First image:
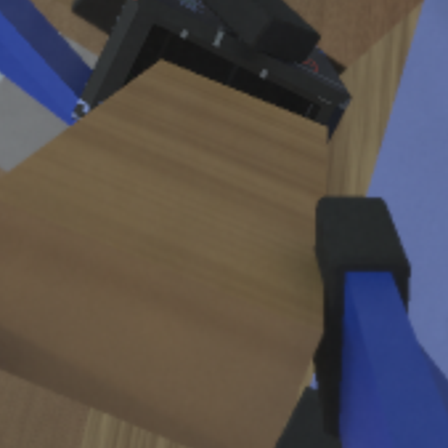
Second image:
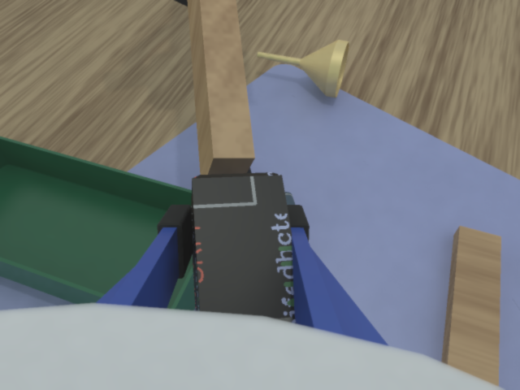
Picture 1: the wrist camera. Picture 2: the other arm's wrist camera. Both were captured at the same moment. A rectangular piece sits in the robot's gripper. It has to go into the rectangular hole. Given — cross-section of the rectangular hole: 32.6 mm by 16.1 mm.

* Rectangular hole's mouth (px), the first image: (217, 106)
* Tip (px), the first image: (229, 130)
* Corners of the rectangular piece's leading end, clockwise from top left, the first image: (161, 59), (327, 127), (297, 200), (132, 132)
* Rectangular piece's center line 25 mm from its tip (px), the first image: (217, 153)
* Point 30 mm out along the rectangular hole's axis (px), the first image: (220, 141)
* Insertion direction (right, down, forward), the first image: [0.00, -0.21, 0.98]
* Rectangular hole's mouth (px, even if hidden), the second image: (226, 203)
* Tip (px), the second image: (226, 176)
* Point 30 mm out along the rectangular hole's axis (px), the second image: (219, 126)
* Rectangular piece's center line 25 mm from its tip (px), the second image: (220, 112)
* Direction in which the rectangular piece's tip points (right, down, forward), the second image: [0.11, 0.94, -0.32]
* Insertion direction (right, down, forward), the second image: [0.12, 0.90, -0.43]
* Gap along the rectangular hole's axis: 11 mm
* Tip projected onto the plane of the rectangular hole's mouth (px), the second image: (229, 206)
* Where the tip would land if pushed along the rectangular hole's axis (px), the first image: (227, 117)

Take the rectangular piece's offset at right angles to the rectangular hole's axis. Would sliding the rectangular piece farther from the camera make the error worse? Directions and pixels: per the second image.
Yes

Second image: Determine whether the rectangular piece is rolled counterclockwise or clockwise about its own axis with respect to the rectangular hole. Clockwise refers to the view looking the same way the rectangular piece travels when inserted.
Counterclockwise

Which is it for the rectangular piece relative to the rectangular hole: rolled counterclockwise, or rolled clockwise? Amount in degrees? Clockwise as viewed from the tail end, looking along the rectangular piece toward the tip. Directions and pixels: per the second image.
Counterclockwise, 5°

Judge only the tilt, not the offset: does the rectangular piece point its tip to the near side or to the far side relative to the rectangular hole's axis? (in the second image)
Far side

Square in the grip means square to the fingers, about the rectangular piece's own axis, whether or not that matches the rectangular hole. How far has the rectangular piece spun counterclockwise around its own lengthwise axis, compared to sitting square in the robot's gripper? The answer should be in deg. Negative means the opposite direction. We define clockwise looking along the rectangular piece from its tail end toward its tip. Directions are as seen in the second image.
-21

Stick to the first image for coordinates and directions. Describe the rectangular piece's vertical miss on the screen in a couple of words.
Too far down

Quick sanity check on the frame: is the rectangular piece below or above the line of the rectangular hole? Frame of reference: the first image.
Below

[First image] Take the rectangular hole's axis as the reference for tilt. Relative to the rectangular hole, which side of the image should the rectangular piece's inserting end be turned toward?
Left

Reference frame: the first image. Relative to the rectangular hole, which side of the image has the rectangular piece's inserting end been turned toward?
Right
